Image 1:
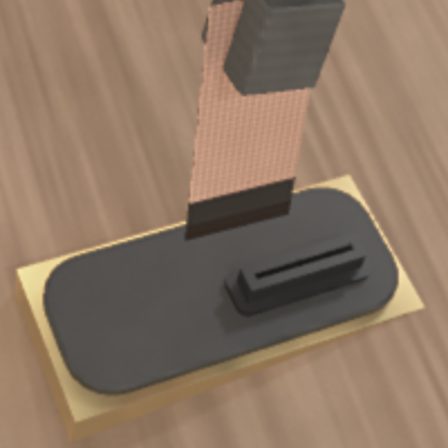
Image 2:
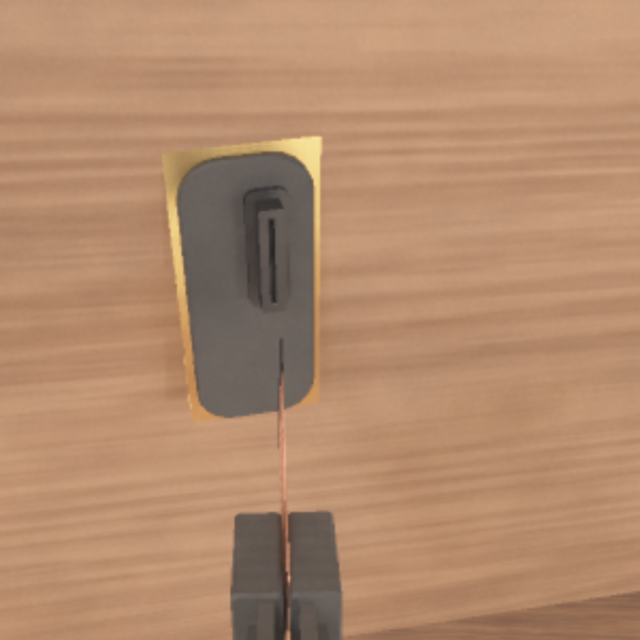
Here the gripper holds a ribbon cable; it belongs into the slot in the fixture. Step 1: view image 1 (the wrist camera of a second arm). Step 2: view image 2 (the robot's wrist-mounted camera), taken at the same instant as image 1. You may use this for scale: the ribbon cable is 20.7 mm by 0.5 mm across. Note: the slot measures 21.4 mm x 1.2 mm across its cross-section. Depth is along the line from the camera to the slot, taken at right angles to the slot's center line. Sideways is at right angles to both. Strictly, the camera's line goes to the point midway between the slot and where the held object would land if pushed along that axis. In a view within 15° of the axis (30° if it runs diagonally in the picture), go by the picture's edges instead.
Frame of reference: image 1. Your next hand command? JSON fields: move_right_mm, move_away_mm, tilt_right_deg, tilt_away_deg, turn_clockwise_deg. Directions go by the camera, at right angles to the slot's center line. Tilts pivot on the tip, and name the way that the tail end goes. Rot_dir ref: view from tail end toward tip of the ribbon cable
{"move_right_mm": 14.1, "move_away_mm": 9.9, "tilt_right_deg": 8, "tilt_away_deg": -7, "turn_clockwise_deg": -2}
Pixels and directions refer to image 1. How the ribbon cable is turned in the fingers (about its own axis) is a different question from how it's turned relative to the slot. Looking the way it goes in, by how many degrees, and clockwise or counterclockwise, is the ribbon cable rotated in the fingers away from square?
It's rotated 2° clockwise away from square.
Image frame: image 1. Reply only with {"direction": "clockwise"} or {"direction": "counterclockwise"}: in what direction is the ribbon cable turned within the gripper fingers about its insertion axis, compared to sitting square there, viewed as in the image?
{"direction": "clockwise"}
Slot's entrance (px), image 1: (304, 260)
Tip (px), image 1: (237, 226)
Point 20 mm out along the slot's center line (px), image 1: (328, 205)
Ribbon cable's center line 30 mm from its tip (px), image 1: (253, 108)
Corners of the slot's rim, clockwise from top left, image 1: (254, 273), (350, 244), (353, 248), (257, 278)
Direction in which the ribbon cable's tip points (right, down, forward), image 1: [-0.06, 0.77, 0.63]
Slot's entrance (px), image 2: (273, 263)
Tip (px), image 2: (280, 377)
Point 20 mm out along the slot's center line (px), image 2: (293, 317)
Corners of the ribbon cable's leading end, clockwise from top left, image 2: (279, 340), (282, 340), (280, 412), (277, 412)
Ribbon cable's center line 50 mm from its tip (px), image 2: (285, 594)
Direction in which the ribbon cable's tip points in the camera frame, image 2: [0.00, -0.56, 0.83]
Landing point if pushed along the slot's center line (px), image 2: (264, 328)
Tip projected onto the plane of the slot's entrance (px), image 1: (221, 274)
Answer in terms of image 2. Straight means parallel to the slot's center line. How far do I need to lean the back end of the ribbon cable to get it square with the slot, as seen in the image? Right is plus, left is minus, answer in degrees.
10°
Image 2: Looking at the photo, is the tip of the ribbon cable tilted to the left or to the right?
To the right.
